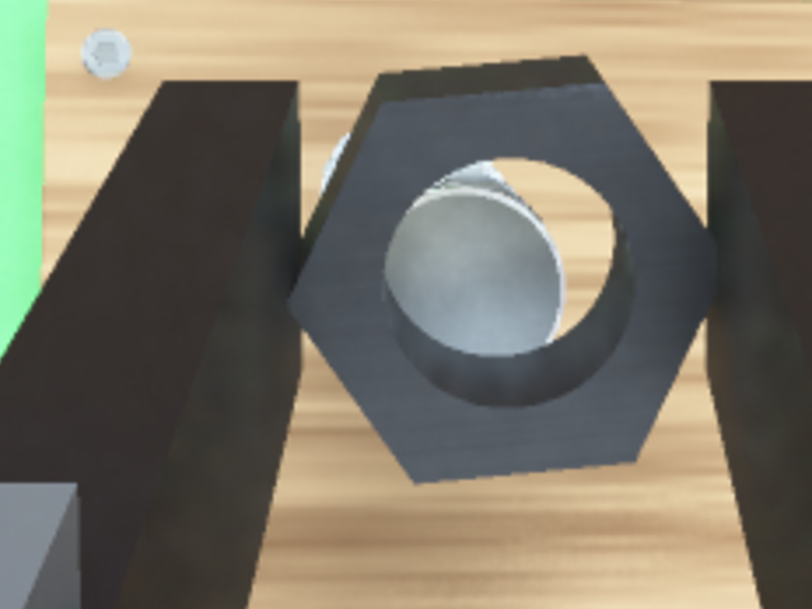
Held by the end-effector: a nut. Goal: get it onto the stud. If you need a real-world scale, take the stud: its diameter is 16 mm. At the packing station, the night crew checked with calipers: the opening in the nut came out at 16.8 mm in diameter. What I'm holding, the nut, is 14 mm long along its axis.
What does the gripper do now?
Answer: Tilt the nut's back end 3° right and 3° up in the image, pivoting on its leading end. Move the nut 2.0 mm left and 4.5 mm down in the image. Then guide it straight on.

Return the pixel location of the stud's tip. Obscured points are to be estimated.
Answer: [462, 293]

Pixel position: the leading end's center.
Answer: [497, 240]

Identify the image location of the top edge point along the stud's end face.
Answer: [462, 194]

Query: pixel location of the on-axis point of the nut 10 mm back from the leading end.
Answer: [506, 271]

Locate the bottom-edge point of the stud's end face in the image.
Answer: [462, 392]

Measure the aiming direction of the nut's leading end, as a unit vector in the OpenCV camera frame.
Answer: [-0.06, -0.06, 1.00]

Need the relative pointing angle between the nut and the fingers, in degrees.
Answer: 6°

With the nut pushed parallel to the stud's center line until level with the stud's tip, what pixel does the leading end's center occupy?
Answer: [490, 231]

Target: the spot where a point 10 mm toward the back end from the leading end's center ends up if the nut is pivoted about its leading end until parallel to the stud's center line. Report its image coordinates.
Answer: [514, 263]

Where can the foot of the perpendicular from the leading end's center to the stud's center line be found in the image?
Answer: [468, 303]
